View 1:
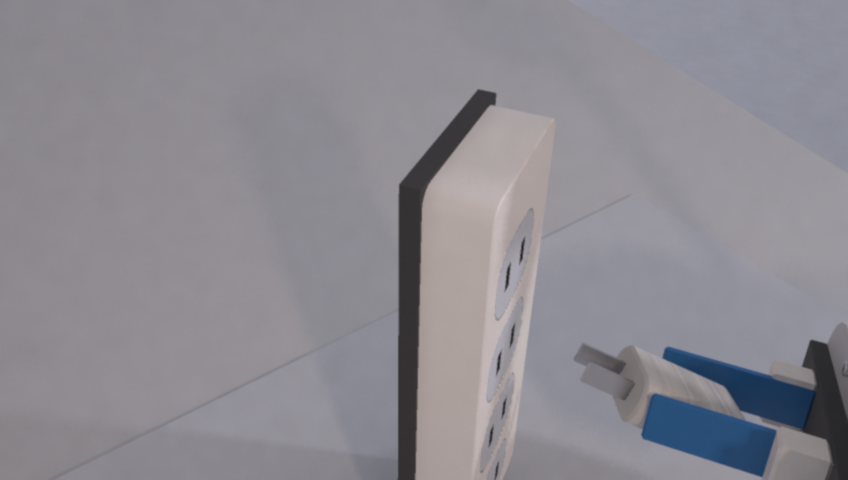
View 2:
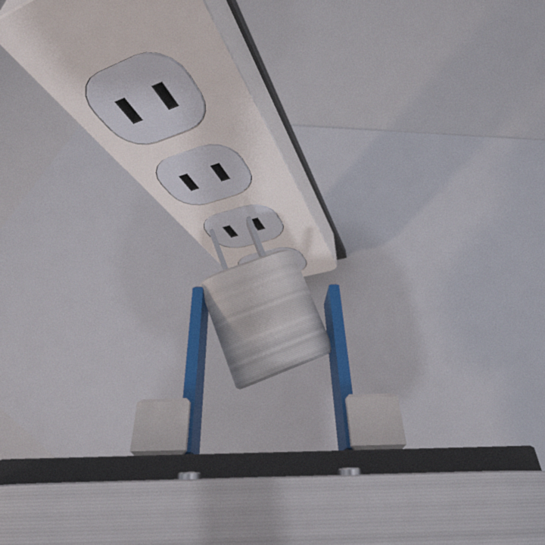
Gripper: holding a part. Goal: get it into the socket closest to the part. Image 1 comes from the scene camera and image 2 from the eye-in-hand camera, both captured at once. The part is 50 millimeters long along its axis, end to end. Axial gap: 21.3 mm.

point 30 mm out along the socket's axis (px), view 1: (605, 379)
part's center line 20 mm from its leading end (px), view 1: (639, 386)
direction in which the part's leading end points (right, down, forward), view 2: [-0.37, -0.91, 0.21]

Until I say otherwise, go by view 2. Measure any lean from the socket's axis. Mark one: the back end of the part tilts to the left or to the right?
right

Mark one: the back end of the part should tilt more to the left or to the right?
left

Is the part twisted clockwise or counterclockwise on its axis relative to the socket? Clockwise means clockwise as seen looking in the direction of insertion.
clockwise

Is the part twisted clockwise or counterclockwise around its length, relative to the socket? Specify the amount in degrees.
clockwise, 22°
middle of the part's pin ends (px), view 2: (230, 226)

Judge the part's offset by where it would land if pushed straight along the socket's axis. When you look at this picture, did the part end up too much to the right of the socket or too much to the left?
right
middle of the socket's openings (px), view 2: (204, 177)
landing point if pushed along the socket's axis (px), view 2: (231, 178)
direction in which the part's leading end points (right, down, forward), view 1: [-0.90, -0.41, -0.11]
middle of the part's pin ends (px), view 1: (581, 361)
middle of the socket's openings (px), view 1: (505, 349)

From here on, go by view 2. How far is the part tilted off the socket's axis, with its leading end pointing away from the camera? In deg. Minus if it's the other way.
-13

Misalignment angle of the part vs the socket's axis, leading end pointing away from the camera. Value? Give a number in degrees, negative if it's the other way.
-13
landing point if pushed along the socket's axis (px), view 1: (513, 340)

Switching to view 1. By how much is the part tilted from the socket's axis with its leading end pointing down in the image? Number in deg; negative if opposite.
-7
